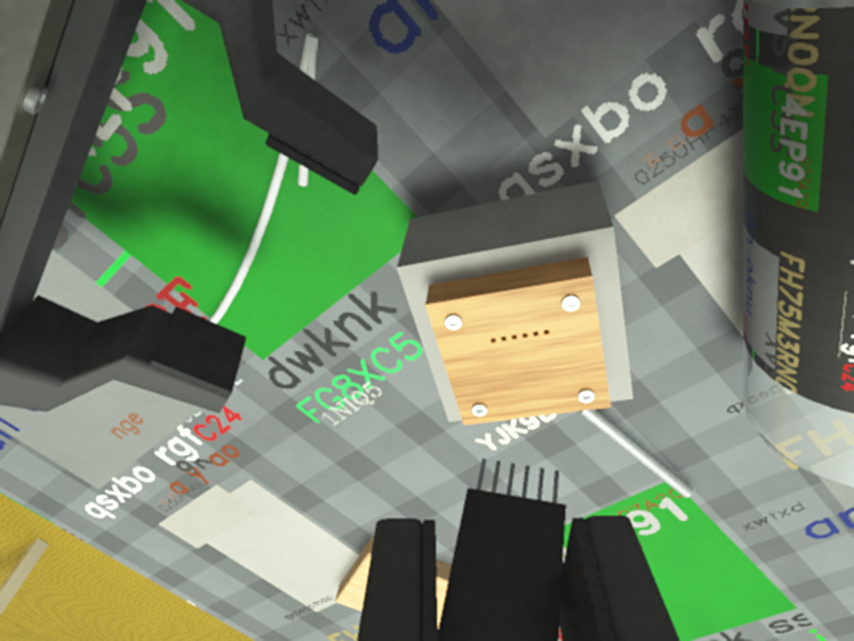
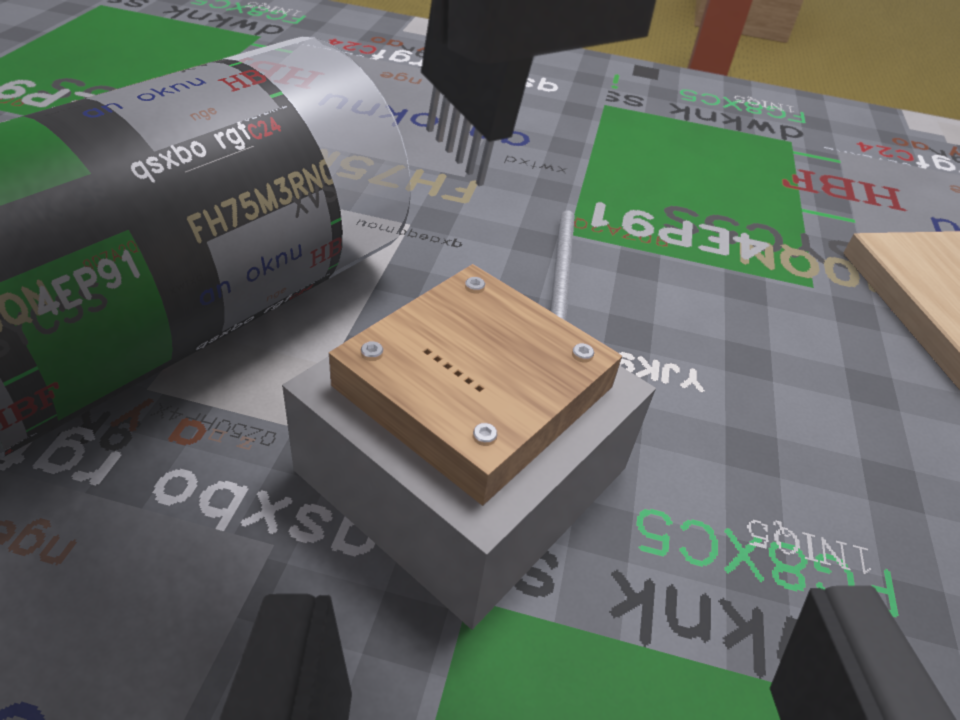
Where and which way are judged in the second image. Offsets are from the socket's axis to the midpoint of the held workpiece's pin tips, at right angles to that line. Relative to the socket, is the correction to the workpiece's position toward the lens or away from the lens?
Away from the lens

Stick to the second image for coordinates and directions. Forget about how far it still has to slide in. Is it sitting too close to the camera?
Yes

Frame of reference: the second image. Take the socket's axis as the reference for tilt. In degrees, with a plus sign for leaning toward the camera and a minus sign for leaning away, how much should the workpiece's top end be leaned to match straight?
-4°

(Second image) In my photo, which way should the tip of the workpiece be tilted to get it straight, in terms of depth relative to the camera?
Toward the camera

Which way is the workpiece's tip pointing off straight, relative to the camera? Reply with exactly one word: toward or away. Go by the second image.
away

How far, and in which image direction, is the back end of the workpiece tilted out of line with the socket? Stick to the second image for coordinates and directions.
6° to the right

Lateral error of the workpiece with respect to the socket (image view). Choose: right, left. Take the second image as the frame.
Left

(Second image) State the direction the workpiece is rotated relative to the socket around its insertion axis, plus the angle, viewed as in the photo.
clockwise, 14°

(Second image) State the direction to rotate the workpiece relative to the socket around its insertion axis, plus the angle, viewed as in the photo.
counterclockwise, 14°

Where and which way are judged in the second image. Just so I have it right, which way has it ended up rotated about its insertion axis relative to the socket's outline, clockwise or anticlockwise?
Clockwise
